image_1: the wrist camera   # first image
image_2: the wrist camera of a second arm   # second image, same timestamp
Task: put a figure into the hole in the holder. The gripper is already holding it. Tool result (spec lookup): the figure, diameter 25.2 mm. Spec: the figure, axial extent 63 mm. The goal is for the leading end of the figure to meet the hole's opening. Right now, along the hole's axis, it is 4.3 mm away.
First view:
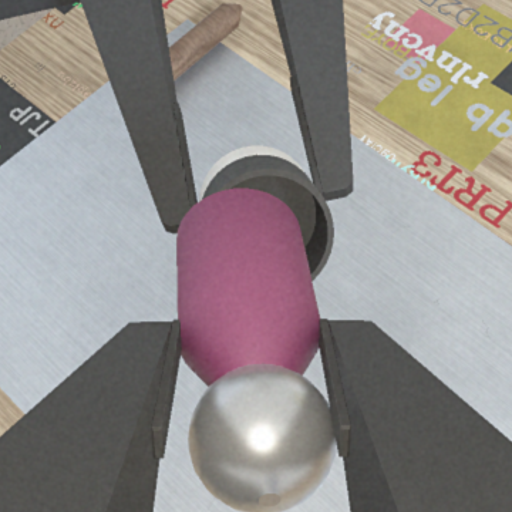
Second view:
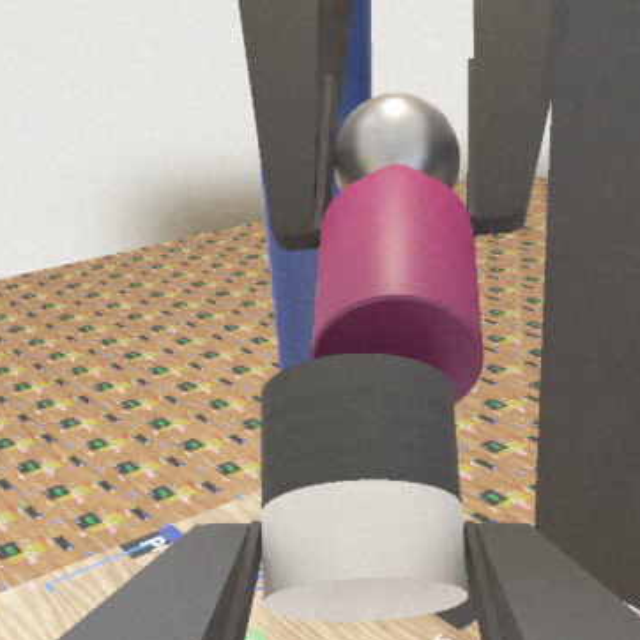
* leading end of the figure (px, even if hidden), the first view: (238, 241)
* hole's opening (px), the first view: (267, 236)
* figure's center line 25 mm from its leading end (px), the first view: (248, 322)
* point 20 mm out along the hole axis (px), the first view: (277, 265)
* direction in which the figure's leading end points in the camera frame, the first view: [-0.09, -0.67, 0.74]
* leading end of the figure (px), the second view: (397, 364)
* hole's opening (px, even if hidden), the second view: (357, 397)
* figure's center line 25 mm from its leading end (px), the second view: (397, 255)
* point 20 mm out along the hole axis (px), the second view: (352, 276)
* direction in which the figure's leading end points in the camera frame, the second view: [-0.01, 0.80, -0.60]
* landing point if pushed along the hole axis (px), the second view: (398, 391)
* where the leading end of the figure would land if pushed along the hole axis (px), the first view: (237, 235)
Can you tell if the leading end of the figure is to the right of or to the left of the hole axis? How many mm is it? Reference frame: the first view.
5.9 mm left
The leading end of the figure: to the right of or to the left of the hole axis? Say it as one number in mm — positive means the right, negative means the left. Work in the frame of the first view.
-5.9
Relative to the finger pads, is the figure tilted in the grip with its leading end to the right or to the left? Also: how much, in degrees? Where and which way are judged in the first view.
4 degrees left
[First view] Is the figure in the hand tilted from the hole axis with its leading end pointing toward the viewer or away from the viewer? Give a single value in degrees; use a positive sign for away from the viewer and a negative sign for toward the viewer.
-19
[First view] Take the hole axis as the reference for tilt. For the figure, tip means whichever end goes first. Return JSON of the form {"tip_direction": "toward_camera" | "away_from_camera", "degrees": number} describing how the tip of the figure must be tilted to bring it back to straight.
{"tip_direction": "away_from_camera", "degrees": 19}
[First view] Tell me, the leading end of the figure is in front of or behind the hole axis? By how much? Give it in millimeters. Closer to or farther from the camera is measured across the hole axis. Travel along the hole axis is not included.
2.0 mm in front
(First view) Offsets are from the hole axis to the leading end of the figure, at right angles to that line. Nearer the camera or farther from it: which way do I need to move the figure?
Farther from it.
